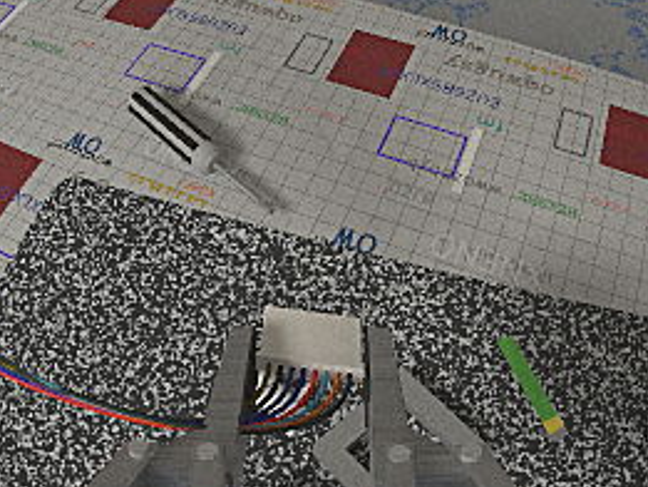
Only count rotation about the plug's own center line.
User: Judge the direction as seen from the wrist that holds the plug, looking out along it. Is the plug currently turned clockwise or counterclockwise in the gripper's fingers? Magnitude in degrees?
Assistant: 9 deg clockwise
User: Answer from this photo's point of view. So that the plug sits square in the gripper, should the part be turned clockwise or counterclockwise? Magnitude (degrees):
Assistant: 9 deg counterclockwise
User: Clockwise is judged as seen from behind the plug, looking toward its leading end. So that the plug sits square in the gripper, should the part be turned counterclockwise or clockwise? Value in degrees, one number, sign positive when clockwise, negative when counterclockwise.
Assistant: -9
